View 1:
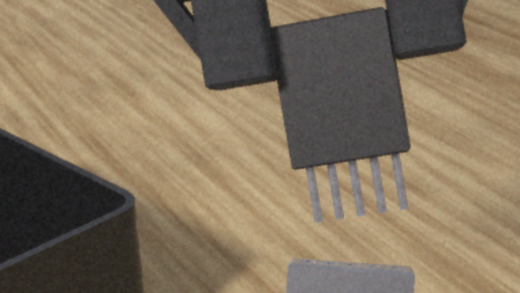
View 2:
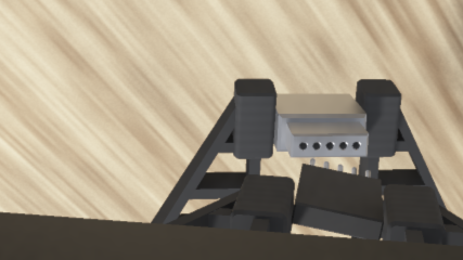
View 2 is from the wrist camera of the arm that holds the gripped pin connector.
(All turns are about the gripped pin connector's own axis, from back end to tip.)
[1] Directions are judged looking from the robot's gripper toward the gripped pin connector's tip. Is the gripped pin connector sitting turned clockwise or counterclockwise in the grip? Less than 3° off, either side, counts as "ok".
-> Clockwise
